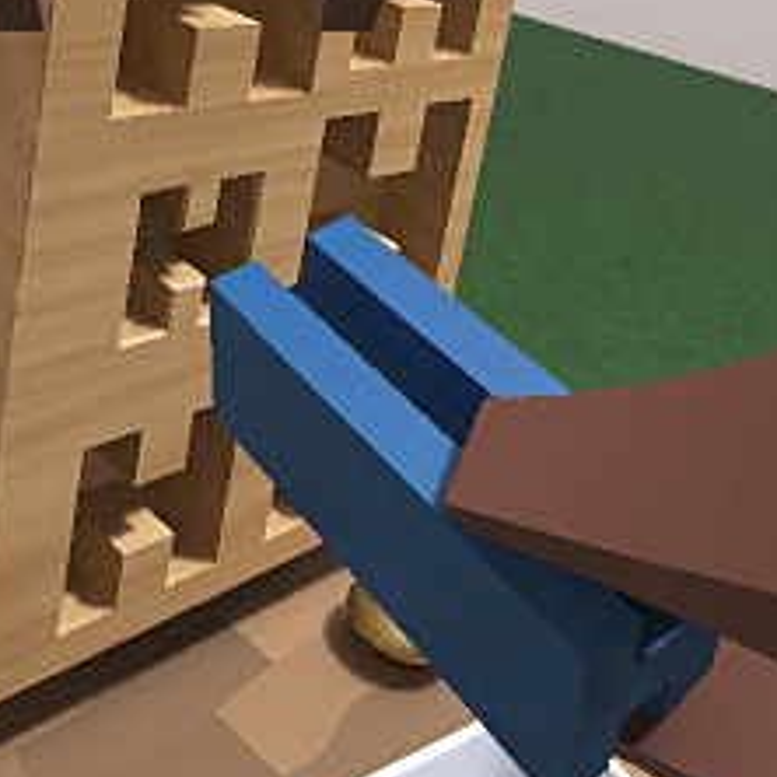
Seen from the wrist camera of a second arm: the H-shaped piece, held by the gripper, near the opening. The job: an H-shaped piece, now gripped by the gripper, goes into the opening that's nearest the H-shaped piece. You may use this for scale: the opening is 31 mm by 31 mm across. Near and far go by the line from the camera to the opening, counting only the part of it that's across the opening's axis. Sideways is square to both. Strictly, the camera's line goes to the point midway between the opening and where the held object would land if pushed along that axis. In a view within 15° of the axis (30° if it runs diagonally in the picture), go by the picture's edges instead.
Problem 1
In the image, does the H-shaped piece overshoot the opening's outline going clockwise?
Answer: No.
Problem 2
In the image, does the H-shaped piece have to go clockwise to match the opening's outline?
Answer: Yes.
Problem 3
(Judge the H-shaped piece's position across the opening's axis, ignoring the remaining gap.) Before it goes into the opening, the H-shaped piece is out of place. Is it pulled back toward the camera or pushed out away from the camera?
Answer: Pulled back
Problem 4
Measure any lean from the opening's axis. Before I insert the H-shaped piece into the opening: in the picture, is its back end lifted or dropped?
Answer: Dropped
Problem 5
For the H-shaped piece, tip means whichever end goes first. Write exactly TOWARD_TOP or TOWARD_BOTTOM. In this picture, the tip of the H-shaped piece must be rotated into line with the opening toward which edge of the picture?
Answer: TOWARD_BOTTOM
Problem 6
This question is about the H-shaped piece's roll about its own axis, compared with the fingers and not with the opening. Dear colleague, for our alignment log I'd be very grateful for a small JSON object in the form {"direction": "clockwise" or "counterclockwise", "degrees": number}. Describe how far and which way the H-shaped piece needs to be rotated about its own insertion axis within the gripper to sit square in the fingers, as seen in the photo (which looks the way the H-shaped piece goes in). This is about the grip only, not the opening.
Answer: {"direction": "counterclockwise", "degrees": 18}
